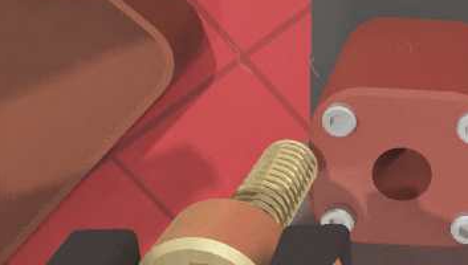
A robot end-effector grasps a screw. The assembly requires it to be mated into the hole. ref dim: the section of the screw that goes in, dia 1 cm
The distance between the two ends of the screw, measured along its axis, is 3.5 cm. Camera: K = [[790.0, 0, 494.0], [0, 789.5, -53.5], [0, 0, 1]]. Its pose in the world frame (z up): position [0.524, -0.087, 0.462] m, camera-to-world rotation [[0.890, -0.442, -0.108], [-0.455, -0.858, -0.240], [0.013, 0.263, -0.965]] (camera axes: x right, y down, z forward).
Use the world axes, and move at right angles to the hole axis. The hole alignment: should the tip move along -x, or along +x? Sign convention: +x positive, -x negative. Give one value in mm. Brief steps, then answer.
Move right ≈ 18.6 mm, along [0.71, -0.71, 0.00]
Move farther from the camera ≈ -2.3 mm, along [-0.71, -0.71, 0.00]
x: 18.6 × 0.71 + -2.3 × -0.71 = 14.8 mm
=> 14.8

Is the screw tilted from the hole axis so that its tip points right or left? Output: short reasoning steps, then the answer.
Tip at (290, 163)
20 mm back along its center line: (244, 236)
If it were straight, that would be at (258, 236)
The difference has a component of 13.5 px left
At about 7.0 px/mm, that's 13.5 / 7.0 = 1.9 mm
Its tail end leans asin(1.9 / 20) = 5° that way, so its tip points right
=> right

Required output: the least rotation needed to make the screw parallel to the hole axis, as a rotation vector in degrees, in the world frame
[3, 5, 0]

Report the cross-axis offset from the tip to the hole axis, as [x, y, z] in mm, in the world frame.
[14.7, -11.6, 0.0]

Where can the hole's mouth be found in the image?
(401, 174)

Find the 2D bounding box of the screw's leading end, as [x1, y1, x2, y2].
[263, 138, 318, 188]

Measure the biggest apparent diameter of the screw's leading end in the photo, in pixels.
57

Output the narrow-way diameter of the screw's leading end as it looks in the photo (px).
49

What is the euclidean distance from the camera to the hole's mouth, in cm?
14.4 cm

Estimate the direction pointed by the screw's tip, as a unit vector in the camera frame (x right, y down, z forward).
[0.09, -0.26, 0.96]

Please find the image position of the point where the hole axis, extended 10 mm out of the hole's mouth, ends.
(395, 207)

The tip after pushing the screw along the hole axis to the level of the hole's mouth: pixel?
(294, 156)
